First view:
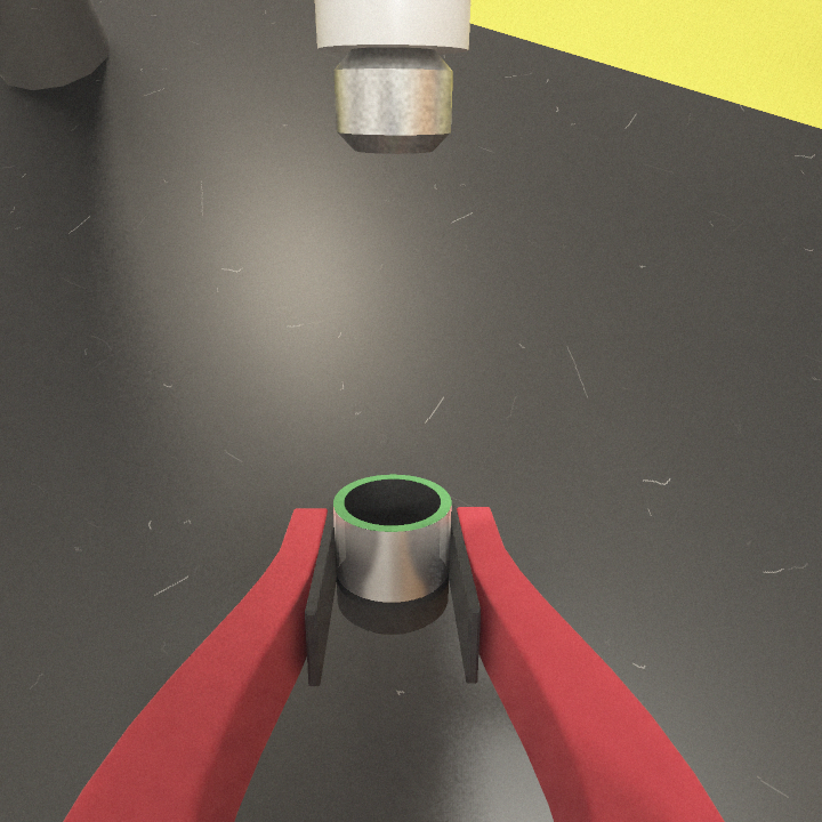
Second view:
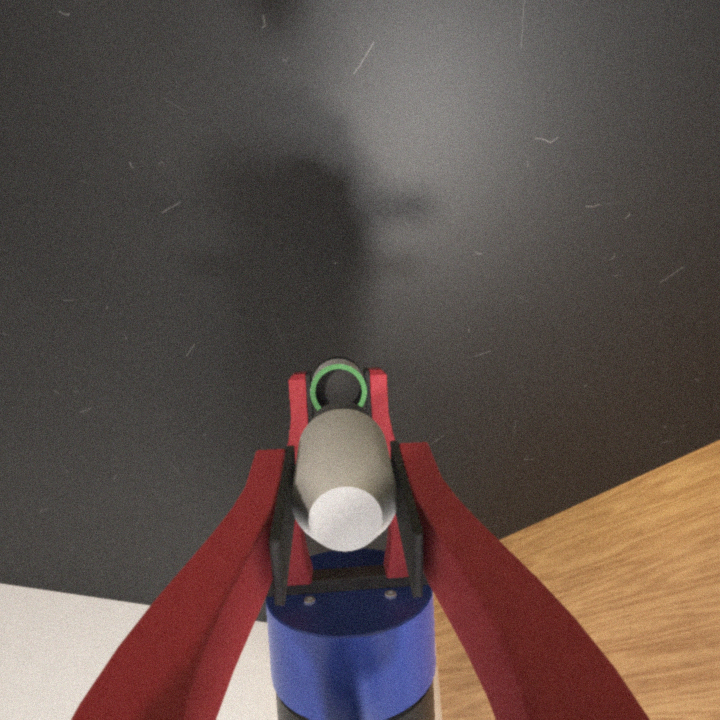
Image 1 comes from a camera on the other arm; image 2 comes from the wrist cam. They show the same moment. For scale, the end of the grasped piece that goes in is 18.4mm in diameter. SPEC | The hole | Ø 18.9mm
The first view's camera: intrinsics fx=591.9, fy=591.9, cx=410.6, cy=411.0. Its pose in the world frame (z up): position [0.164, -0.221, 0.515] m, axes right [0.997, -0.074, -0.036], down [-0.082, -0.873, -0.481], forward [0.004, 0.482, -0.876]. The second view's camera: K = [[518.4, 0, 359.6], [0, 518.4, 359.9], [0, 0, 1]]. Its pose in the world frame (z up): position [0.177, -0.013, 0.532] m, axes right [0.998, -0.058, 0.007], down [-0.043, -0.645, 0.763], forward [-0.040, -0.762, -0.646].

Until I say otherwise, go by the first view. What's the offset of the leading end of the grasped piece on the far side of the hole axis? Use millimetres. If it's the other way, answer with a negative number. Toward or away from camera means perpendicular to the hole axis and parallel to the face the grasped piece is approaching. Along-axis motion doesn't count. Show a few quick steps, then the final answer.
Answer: Tip at (394, 150), hole at (392, 500)
Gap along the axis ≈ 62.9 mm
Pushed straight in, it lands at (394, 493)
Its miss has a component of 6.8 px away from the camera
Scale that way ≈ 2.42 px/mm
Offset = 6.8 / 2.42 = 2.8 mm
So: 2.8

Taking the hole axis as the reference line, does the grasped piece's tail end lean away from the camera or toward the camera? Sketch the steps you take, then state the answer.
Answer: Tip at (394, 150)
10 mm back along its center line: (393, 80)
If it were straight, that would be at (393, 81)
The difference has a component of 1.7 px toward the camera
At about 1.18 px/mm, that's 1.7 / 1.18 = 1.4 mm
Its tail end leans asin(1.4 / 10) = 8° that way, so its tip points away from the camera
So: toward

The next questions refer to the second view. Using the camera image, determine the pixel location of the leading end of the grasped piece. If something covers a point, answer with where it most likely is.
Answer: (341, 427)

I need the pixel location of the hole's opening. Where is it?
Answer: (338, 392)

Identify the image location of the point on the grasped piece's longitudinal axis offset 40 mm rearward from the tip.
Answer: (345, 505)

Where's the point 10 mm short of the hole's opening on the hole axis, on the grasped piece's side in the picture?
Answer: (338, 397)

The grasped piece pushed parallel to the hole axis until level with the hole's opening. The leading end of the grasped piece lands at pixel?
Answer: (339, 385)

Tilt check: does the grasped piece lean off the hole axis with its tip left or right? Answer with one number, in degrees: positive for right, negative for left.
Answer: 0
